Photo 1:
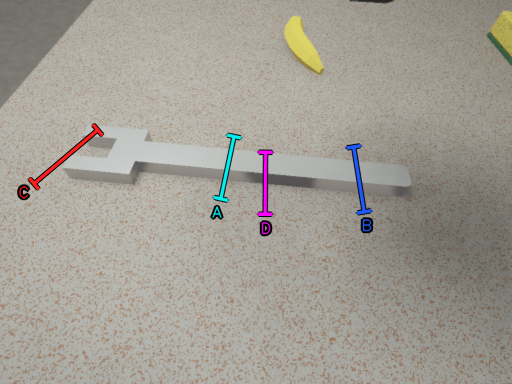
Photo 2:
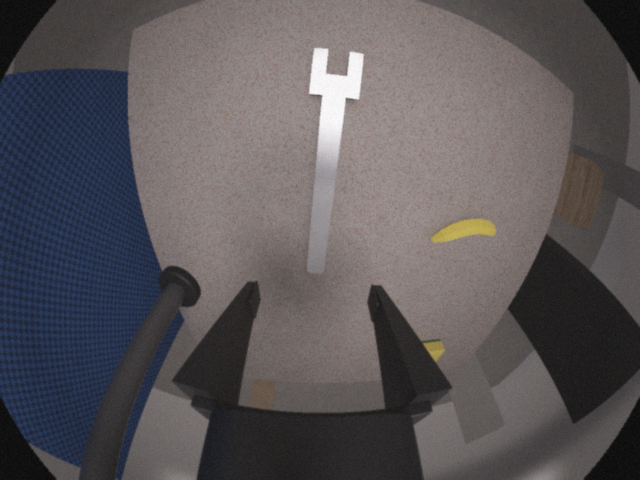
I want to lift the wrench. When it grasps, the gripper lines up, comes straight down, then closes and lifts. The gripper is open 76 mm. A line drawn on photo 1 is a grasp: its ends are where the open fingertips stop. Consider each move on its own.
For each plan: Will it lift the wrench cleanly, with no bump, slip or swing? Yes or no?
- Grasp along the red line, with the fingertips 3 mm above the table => No
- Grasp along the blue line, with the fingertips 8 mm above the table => No
